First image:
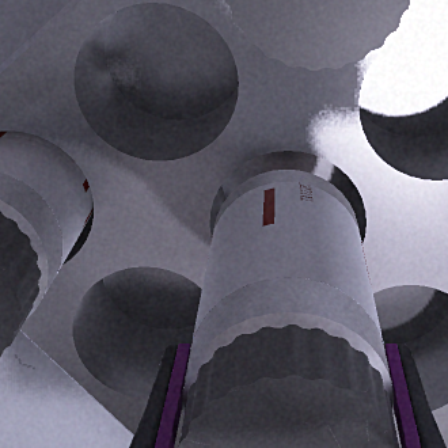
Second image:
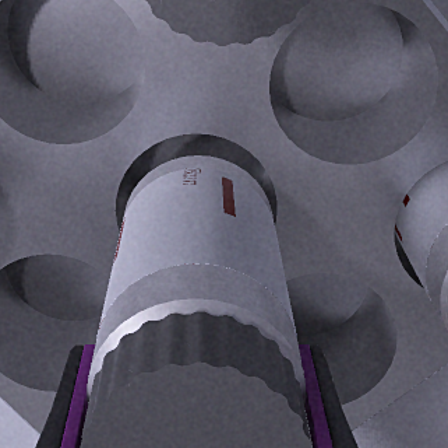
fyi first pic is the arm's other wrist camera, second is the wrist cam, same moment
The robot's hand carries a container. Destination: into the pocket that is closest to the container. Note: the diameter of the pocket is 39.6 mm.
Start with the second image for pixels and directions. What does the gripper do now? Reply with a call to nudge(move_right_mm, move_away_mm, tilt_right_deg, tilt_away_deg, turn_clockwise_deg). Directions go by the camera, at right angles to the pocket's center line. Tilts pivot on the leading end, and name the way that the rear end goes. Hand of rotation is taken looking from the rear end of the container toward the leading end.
nudge(-0.5, -0.4, 0, 0, 0)
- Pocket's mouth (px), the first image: (288,224)
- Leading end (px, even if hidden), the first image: (286,233)
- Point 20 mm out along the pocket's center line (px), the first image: (288,265)
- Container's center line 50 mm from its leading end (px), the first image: (287,365)
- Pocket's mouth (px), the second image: (196,210)
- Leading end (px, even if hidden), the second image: (198,221)
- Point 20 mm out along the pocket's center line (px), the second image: (196,251)
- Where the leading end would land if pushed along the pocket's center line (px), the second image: (198,211)
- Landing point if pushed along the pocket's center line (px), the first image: (286,223)
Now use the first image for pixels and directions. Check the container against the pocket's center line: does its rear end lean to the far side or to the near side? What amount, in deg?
0°
